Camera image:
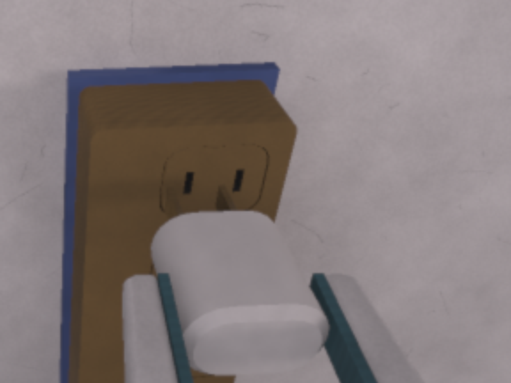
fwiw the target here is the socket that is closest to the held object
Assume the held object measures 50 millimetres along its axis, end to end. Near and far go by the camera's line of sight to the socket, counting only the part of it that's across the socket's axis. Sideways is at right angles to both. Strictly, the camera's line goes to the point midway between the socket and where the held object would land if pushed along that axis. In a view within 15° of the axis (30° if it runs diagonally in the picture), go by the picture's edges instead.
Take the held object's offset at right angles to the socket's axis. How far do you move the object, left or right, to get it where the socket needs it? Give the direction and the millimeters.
5.7 mm right
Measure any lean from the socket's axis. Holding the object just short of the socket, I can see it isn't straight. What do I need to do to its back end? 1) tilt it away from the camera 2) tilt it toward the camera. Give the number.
1
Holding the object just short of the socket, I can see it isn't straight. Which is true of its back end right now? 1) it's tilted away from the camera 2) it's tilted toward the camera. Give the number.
2
